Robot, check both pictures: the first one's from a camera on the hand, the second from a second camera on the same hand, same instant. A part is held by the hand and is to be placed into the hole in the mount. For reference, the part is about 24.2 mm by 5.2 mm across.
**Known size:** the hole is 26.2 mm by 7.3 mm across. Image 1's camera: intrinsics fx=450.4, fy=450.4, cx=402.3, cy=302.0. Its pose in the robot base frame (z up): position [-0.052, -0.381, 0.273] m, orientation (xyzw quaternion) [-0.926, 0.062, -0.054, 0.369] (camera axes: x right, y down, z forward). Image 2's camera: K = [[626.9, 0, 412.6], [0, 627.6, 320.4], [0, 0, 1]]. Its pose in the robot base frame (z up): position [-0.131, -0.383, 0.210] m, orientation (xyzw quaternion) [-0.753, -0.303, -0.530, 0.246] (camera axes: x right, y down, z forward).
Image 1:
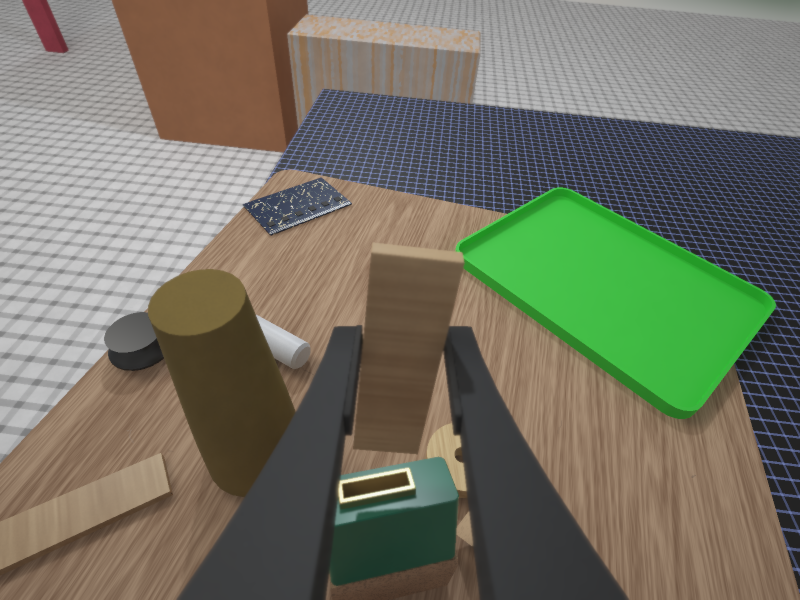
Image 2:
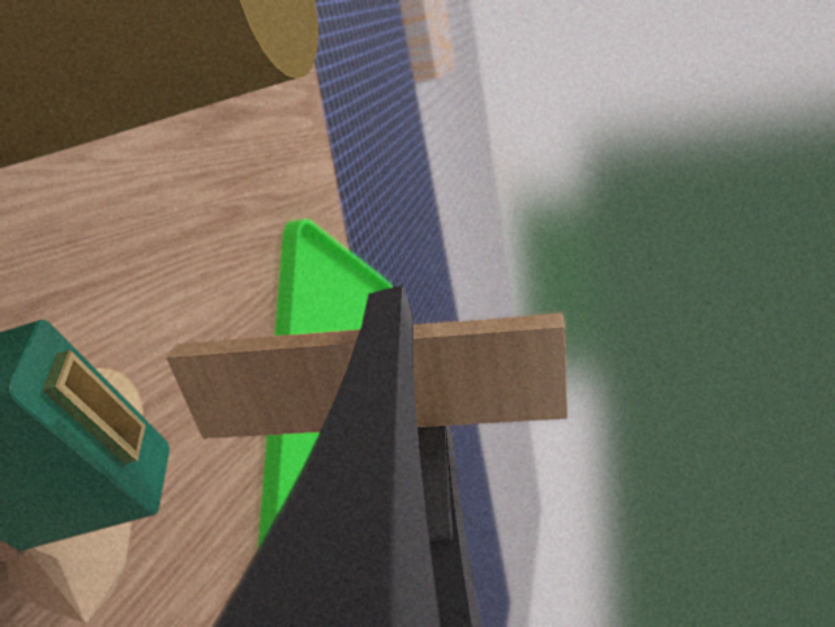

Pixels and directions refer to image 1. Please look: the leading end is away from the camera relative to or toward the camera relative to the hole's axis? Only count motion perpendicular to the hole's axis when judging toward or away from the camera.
away
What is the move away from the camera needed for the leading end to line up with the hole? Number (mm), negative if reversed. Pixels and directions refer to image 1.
-2.6
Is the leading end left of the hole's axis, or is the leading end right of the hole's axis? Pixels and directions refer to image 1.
right
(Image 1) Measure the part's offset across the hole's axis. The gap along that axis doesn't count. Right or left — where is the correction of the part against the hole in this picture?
Left
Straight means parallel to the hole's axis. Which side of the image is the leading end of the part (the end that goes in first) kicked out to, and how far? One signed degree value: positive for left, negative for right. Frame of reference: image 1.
7°
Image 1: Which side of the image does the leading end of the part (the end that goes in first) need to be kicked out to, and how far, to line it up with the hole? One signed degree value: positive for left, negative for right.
-7°
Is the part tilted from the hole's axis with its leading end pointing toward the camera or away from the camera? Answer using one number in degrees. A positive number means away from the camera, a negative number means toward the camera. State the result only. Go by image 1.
+10
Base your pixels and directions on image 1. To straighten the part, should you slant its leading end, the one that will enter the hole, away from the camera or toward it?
toward
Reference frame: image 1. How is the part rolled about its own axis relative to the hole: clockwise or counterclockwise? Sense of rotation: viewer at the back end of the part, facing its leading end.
clockwise
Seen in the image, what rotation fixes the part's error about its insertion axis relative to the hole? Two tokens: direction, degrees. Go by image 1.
anticlockwise 13
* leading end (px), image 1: (385, 446)
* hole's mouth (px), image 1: (376, 484)
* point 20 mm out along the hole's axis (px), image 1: (373, 447)
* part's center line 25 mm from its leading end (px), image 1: (392, 402)
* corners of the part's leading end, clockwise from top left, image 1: (354, 437), (417, 442), (417, 454), (352, 449)
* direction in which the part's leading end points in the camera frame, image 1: [-0.12, 0.78, 0.61]
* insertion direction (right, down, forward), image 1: [0.01, 0.88, 0.48]
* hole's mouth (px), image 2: (106, 407)
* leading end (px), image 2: (188, 392)
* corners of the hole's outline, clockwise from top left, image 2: (73, 359), (141, 426), (136, 451), (64, 384)
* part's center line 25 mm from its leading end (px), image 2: (291, 385)
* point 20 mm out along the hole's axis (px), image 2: (187, 383)
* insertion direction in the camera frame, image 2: [-0.96, 0.28, 0.10]
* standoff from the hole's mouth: 17.5 mm
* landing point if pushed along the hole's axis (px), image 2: (120, 412)
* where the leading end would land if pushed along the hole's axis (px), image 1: (387, 478)
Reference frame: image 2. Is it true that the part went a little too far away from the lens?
Yes
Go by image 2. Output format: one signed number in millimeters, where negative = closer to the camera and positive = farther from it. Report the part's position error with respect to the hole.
4.8
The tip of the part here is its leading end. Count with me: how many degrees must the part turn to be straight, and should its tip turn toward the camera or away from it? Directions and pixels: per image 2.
4 degrees, toward the camera.
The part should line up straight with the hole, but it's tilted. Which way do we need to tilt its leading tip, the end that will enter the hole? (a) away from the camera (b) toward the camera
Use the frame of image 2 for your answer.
b
